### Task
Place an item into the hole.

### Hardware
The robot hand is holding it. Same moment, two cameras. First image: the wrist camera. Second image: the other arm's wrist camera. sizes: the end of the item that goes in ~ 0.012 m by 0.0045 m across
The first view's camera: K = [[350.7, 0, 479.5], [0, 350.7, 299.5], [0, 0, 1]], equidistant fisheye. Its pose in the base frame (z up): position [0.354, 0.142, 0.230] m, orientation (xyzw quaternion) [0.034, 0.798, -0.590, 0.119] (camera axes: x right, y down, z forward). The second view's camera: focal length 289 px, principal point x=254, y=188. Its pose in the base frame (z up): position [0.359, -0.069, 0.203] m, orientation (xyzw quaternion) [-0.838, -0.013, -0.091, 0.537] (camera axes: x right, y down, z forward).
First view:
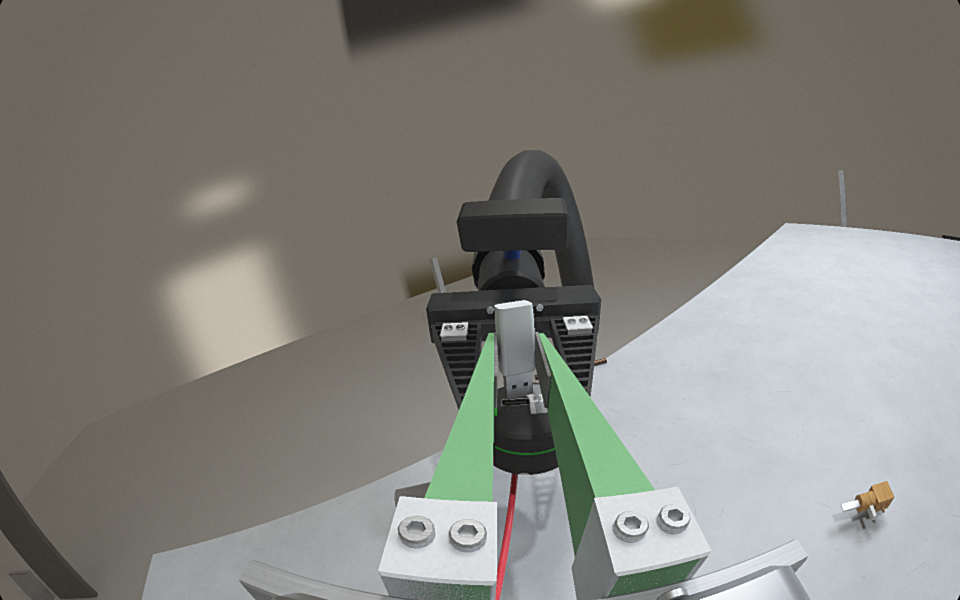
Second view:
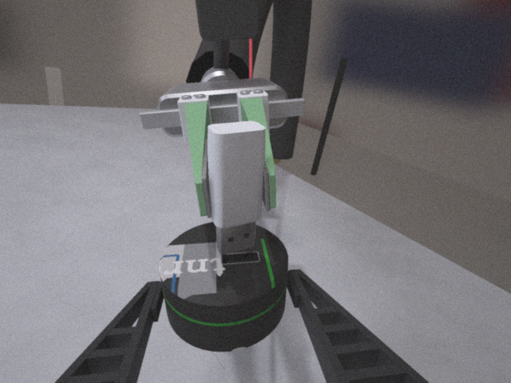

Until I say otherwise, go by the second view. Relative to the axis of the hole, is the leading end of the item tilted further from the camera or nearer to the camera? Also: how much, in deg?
3° further

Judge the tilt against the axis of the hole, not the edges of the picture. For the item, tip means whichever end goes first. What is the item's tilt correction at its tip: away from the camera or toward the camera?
The tip needs 3° toward the camera.

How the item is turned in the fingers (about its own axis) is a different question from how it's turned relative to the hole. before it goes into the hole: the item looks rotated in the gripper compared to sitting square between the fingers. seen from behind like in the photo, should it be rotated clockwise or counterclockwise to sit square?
clockwise

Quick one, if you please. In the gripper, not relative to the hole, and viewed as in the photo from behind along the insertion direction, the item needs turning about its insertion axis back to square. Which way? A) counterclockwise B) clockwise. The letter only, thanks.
B

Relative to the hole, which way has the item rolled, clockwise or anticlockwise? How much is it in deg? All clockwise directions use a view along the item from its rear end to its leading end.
17° anticlockwise

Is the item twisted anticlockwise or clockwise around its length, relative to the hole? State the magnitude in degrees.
17° anticlockwise
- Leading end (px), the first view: x=518, y=394
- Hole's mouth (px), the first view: x=515, y=402
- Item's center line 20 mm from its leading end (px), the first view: x=516, y=353
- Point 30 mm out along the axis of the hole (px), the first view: x=514, y=341
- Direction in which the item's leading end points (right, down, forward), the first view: [0.09, 0.97, 0.22]
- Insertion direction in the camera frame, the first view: [0.07, 0.96, 0.28]
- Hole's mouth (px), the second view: x=240, y=257
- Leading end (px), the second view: x=235, y=247
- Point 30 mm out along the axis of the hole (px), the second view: x=238, y=176
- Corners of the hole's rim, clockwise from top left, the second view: x=222, y=254, x=257, y=252, x=259, y=261, x=222, y=264
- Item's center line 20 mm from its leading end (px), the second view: x=236, y=195
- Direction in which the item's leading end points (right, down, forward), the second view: [-0.04, 0.87, 0.49]
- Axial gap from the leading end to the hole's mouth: 4.2 mm
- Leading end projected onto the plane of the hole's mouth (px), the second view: x=236, y=257
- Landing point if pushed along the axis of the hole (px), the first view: x=518, y=402

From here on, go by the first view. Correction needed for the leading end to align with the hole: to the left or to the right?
Left

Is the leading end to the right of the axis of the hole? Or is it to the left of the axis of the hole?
Right
